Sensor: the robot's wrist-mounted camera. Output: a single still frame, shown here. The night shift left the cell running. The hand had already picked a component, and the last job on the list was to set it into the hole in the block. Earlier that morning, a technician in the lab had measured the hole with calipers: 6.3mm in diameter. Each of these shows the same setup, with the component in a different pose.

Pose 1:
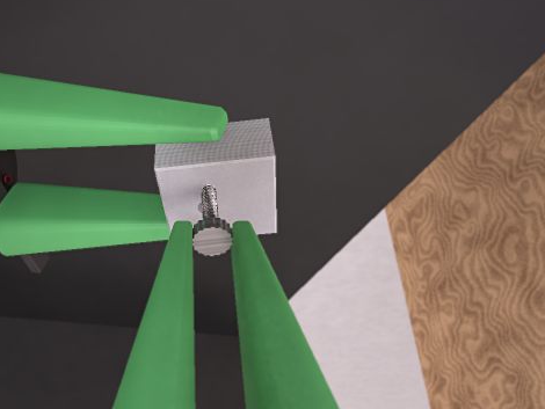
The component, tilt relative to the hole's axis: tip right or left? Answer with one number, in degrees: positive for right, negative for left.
-1
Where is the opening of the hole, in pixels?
(207, 207)

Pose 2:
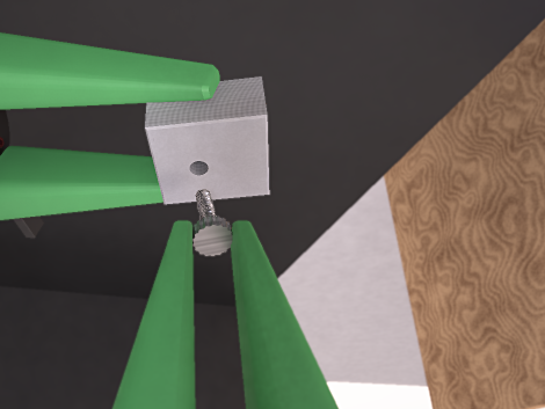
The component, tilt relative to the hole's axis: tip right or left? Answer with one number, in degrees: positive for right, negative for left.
-6
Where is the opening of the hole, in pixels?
(198, 168)

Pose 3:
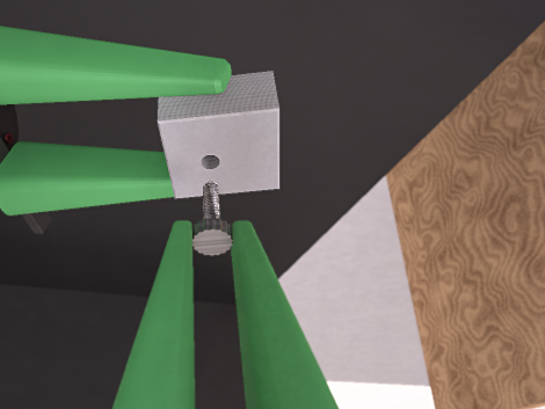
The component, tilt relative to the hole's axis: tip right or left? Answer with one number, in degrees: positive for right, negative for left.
0
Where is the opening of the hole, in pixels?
(210, 162)

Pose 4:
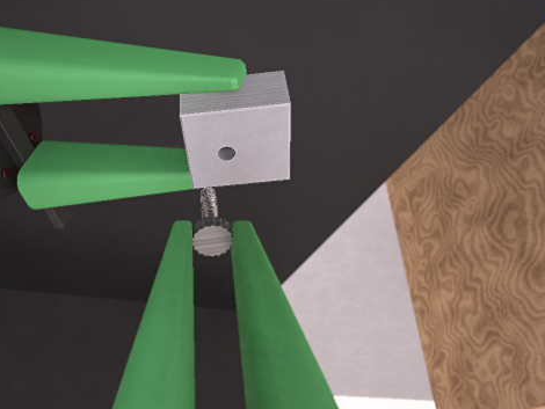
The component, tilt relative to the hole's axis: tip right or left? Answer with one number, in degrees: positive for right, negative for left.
-2
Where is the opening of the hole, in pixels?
(226, 153)
